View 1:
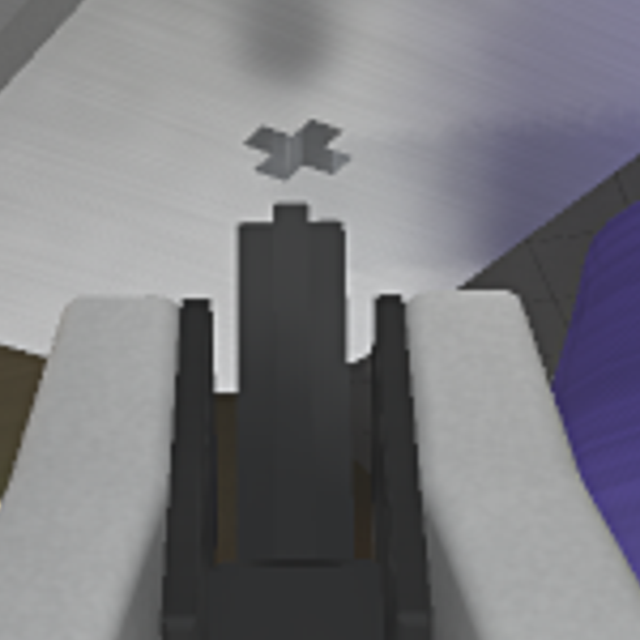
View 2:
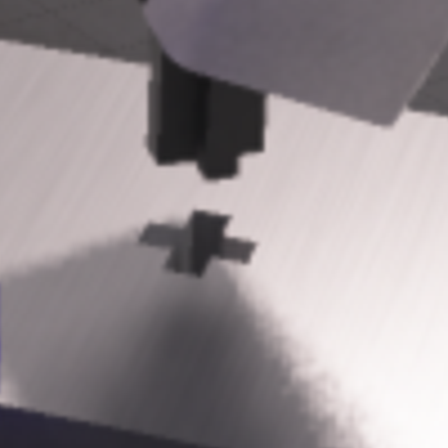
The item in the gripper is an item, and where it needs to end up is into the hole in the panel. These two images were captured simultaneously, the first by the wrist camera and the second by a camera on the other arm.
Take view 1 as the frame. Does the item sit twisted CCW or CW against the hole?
It sits twisted 33° CCW.
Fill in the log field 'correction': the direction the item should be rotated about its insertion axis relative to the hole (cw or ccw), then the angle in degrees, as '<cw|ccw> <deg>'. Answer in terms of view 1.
cw 33
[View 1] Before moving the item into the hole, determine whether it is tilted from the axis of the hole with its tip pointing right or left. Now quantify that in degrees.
0°
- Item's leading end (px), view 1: [291, 227]
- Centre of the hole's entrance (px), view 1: [298, 150]
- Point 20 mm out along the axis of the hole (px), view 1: [301, 374]
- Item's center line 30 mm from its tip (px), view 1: [296, 596]
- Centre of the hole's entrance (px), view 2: [197, 242]
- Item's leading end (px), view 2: [204, 154]
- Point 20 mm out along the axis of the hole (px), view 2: [210, 7]
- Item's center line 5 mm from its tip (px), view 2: [207, 95]
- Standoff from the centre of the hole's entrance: 7.4 mm
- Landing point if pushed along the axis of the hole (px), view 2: [199, 237]
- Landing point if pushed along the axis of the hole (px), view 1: [289, 148]
